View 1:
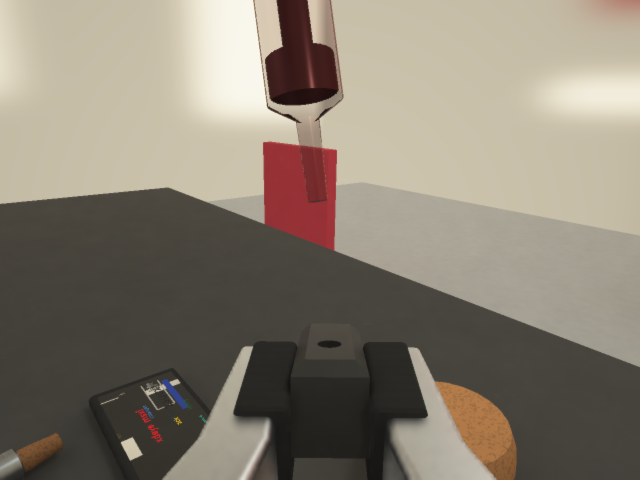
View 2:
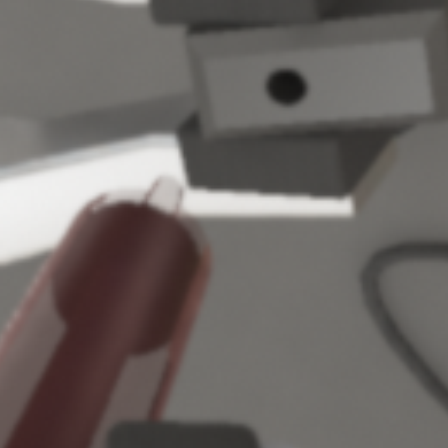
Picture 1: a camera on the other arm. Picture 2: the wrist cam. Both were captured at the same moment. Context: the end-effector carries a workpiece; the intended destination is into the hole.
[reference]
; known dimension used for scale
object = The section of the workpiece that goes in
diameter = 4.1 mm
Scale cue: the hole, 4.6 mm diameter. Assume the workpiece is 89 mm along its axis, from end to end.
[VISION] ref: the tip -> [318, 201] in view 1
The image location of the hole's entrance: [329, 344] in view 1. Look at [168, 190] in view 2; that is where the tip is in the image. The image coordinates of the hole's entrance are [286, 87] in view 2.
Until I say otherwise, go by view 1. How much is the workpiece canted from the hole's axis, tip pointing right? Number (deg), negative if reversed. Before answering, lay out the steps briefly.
Tip at [318, 201]
30 mm back along its center line: [295, 25]
If it were straight, that would be at [318, 17]
The difference has a component of 23.3 px left
At about 6.0 px/mm, that's 23.3 / 6.0 = 3.9 mm
Its tail end leans asin(3.9 / 30) = 7° that way, so its tip points right
So: +7
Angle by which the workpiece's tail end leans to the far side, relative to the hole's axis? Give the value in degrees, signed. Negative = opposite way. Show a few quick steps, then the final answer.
Tip at [318, 201]
30 mm back along its center line: [295, 25]
If it were straight, that would be at [318, 17]
The difference has a component of 5.2 px to the far side
At about 2.58 px/mm, that's 5.2 / 2.58 = 2.0 mm
Its tail end leans asin(2.0 / 30) = 4° that way, so its tip points to the near side
So: +4
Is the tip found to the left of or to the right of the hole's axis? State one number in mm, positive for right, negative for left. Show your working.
Tip at [318, 201], hole at [329, 344]
Gap along the axis ≈ 26.8 mm
Pushed straight in, it lands at [318, 356]
Its miss has a component of 11.2 px left
Scale that way ≈ 5.52 px/mm
Offset = 11.2 / 5.52 = 2.0 mm
So: -2.0
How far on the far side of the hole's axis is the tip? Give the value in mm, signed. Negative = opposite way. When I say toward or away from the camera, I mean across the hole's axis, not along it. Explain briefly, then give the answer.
View 1: tip at [318, 201], hole at [329, 344]
View 2: tip at [168, 190], hole at [286, 87]
Let g be the gap along the axis, d the offset away from view 1's camera, and s the offset to the right in view 1
s ≈ -2.0 mm
In view 1 it looks 23.4 mm out along the axis: 0.96 g + 0.29 d = 23.4
In view 2 it looks -7.5 mm across the axis (right is positive): 0.9 d + 0.44 s = -7.5
Solving: g = 26.6 mm, d = -7.4 mm
So: -7.4
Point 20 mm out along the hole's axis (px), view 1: [329, 238]
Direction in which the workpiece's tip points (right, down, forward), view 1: [0.13, 0.99, 0.00]
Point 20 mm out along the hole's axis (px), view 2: [258, 170]
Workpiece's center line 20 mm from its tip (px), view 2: [129, 272]
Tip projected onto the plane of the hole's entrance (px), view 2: [216, 77]
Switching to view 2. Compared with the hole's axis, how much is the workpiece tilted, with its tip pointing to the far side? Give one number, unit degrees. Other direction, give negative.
+8
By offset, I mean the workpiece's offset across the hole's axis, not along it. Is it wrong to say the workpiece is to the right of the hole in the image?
Yes
